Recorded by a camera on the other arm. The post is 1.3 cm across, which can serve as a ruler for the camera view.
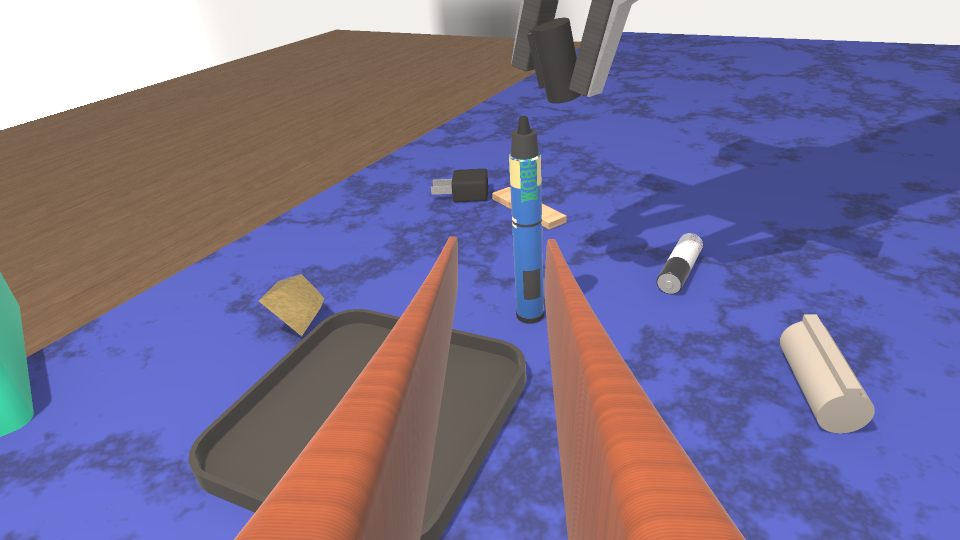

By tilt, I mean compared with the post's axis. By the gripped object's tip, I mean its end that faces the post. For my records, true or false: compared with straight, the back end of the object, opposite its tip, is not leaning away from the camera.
True

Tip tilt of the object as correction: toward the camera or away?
As correction, the tip should be tilted 2.4° toward the camera.

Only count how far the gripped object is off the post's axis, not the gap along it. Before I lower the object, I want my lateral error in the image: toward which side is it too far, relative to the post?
The right.

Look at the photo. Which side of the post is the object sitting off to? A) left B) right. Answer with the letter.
B

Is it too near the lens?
No

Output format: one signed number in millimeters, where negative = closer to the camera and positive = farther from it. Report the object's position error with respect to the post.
23.6

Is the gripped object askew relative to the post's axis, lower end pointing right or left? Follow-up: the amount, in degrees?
11.4° right

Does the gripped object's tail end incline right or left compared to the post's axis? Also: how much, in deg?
11.4° left
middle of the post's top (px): (523, 117)
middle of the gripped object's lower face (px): (565, 96)
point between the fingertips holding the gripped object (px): (555, 78)
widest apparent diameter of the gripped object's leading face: 37 px
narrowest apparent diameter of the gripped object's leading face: 12 px
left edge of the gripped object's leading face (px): (547, 100)
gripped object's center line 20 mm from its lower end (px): (556, 55)
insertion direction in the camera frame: [0.07, 0.85, 0.52]
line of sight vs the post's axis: 72.0°
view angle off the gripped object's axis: 71.3°
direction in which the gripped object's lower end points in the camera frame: [0.27, 0.81, 0.53]
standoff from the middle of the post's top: 1.9 mm
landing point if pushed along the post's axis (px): (565, 100)
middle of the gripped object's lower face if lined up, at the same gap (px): (523, 113)
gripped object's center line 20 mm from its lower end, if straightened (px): (565, 53)
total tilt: 11.7°
